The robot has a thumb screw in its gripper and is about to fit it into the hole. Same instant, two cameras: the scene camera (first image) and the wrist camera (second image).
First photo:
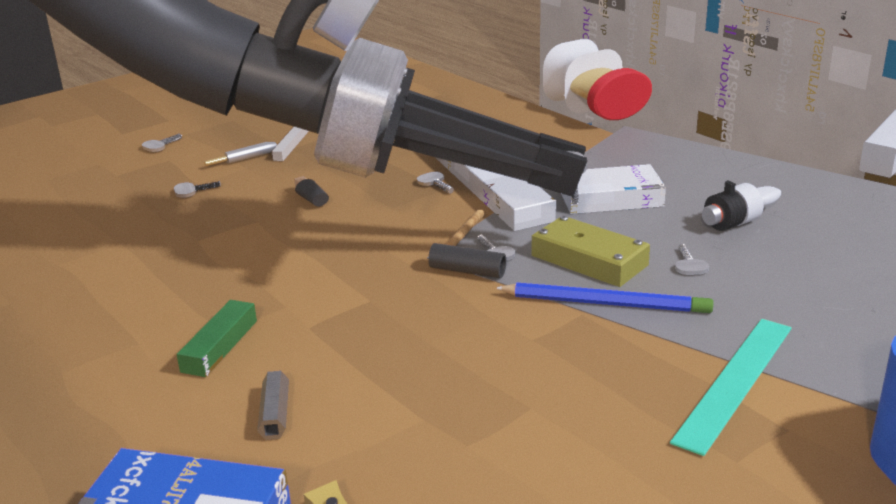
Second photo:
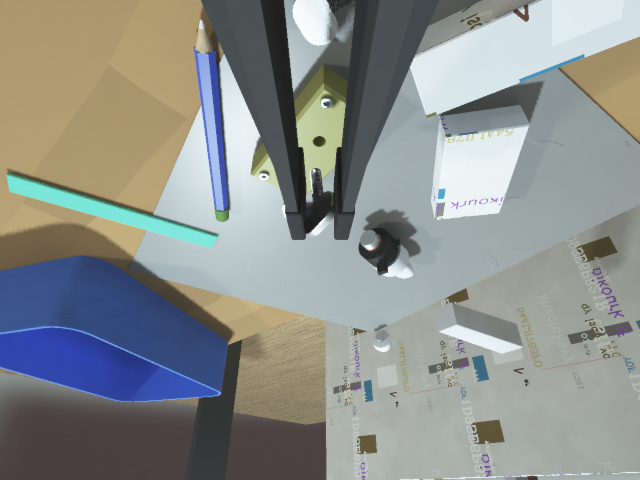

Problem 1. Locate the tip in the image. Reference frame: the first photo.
(575, 203)

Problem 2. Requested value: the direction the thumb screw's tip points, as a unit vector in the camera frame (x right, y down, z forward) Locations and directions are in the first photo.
[0.14, 0.90, 0.41]

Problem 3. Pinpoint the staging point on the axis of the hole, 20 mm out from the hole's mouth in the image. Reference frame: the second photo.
(319, 171)

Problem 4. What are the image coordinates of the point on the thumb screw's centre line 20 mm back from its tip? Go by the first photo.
(572, 172)

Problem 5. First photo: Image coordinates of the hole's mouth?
(578, 234)

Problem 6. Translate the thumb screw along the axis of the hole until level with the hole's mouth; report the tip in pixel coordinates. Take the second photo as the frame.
(315, 137)

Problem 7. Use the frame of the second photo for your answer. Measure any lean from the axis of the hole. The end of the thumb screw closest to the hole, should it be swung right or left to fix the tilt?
It should be swung right.

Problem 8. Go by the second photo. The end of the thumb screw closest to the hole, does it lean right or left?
It leans left.

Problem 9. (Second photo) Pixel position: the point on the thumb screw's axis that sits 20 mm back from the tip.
(318, 203)

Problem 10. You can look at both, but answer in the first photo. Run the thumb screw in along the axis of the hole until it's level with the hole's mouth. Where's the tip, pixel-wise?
(574, 236)

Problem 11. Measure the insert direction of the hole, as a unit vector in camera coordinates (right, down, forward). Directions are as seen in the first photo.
[0.04, 0.87, 0.48]

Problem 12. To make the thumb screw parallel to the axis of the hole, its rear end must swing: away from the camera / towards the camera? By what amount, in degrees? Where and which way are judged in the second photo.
6 degrees away

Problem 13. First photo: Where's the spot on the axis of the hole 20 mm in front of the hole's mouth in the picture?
(579, 206)

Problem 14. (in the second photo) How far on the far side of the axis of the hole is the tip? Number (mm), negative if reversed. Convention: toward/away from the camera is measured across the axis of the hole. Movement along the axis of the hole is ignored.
-2.6

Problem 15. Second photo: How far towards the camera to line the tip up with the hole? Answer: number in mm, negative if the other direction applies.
-2.6

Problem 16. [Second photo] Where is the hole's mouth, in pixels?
(319, 141)

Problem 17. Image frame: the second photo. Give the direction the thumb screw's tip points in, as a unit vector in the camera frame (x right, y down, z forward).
[-0.07, -0.75, 0.66]

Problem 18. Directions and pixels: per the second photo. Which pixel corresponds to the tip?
(315, 172)
